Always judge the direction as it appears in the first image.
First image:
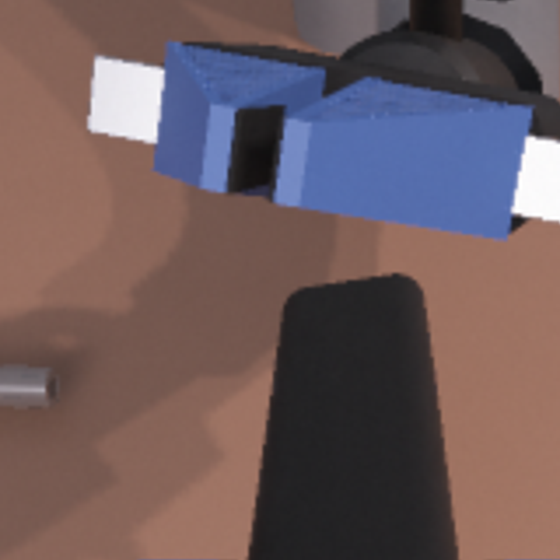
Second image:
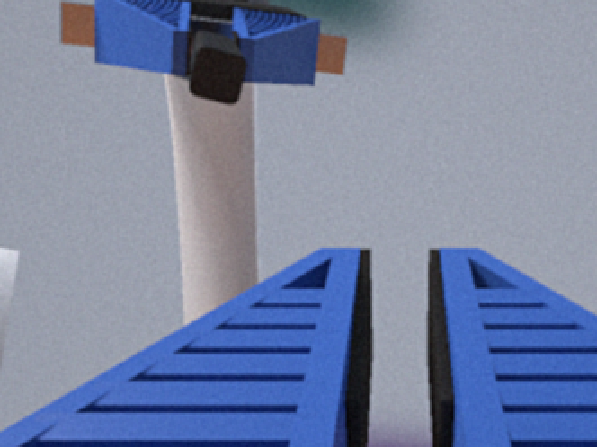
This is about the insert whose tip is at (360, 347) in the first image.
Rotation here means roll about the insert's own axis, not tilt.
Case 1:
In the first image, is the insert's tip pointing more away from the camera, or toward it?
Away
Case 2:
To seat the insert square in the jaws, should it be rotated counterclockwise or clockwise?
Clockwise
